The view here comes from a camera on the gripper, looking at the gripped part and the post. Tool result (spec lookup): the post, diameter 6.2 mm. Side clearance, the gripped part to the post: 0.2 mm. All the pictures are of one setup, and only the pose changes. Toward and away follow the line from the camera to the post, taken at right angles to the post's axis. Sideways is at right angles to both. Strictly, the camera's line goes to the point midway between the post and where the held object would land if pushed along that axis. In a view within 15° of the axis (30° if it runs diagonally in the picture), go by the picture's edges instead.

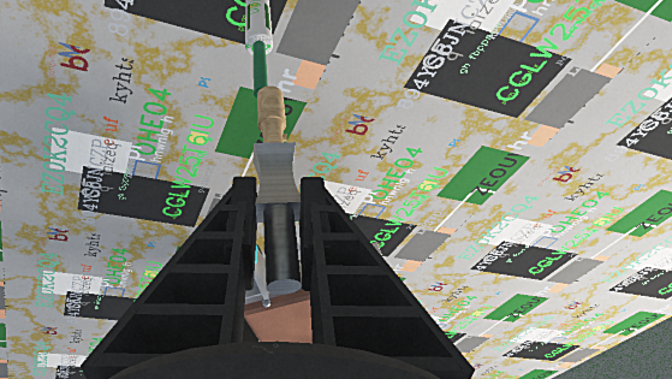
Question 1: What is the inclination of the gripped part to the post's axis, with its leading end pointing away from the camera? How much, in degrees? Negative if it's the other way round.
-4
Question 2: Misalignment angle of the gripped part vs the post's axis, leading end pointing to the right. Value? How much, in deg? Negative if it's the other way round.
0
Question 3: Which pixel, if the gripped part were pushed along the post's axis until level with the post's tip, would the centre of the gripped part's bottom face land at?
(269, 90)
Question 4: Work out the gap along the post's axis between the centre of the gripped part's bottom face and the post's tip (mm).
2.9 mm

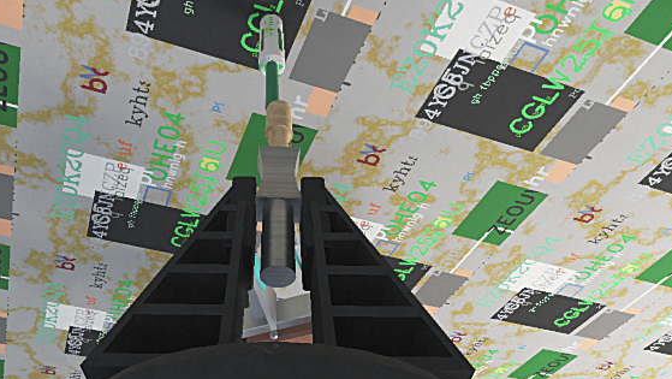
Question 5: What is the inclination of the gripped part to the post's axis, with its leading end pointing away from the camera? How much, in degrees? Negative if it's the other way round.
0
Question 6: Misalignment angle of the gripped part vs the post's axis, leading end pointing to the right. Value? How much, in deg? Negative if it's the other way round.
2
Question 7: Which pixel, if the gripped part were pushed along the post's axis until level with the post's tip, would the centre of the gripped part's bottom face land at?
(278, 105)
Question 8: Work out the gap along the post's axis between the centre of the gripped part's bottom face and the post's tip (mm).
3.1 mm

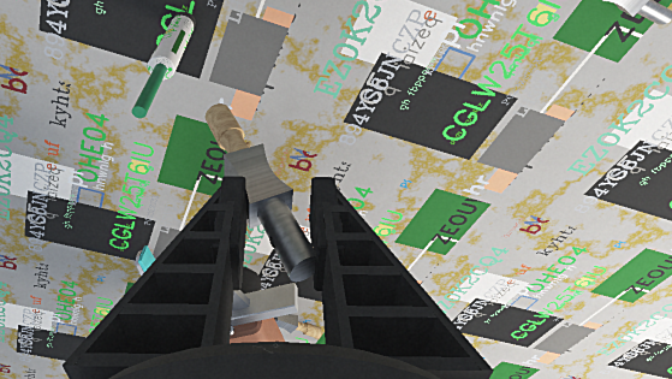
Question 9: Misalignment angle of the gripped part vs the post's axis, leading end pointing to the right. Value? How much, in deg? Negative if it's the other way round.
-24
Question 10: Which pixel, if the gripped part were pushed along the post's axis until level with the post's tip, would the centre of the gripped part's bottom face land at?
(218, 110)
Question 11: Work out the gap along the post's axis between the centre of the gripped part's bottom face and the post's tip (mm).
2.4 mm

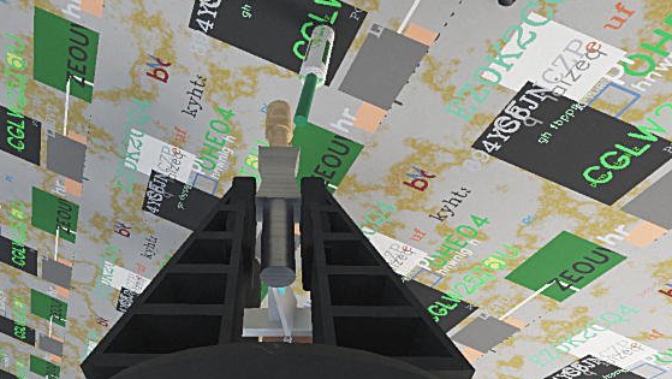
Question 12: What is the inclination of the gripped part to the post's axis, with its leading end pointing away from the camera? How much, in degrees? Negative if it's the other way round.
3
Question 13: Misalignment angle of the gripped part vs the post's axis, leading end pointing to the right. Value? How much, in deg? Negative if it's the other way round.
-11
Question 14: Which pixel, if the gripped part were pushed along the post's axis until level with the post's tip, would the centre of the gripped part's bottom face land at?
(280, 104)
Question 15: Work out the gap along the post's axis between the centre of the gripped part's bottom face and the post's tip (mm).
4.0 mm

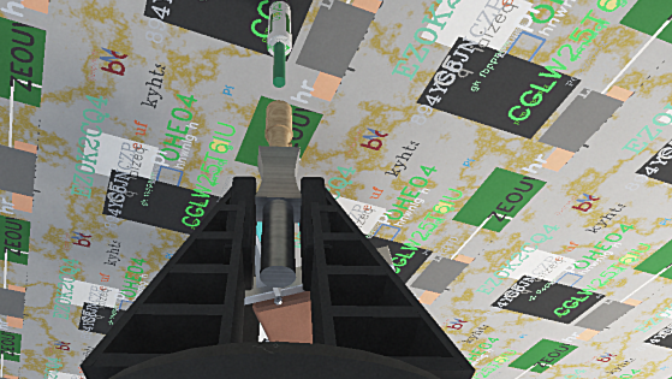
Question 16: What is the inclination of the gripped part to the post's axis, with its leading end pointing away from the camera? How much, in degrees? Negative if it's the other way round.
0
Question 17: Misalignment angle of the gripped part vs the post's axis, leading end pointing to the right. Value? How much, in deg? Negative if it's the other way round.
0
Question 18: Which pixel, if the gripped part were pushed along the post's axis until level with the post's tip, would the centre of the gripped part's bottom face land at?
(279, 82)
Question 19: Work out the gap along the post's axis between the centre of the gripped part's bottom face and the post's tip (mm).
22.3 mm

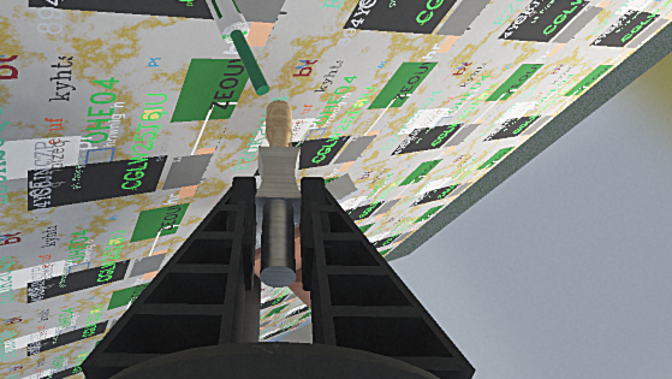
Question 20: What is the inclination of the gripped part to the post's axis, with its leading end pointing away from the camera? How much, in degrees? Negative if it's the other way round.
25
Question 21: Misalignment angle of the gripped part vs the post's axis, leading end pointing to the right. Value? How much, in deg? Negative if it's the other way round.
15
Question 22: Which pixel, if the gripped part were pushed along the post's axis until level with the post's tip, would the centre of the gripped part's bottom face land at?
(271, 94)
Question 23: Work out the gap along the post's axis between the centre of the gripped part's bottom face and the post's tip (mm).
8.9 mm

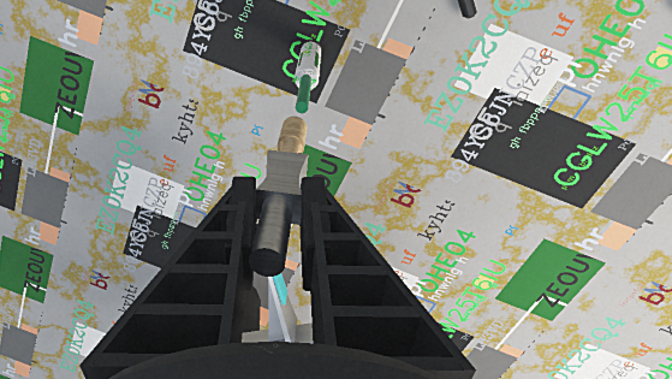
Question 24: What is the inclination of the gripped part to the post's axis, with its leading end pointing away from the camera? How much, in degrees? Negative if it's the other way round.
0
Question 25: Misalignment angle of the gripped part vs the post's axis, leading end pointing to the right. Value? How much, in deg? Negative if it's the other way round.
1
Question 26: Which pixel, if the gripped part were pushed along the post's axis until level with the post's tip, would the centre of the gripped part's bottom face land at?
(298, 107)
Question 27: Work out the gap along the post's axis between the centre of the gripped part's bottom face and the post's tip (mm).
19.7 mm

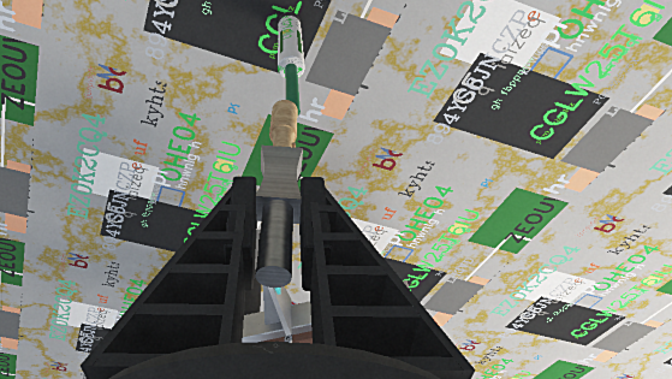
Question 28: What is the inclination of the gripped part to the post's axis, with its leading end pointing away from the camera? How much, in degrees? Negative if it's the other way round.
0
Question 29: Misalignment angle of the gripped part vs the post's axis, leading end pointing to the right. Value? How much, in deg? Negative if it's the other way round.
3
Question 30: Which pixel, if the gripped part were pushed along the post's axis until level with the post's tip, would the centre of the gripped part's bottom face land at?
(284, 109)
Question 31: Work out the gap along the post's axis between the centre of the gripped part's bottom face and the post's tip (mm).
0.4 mm
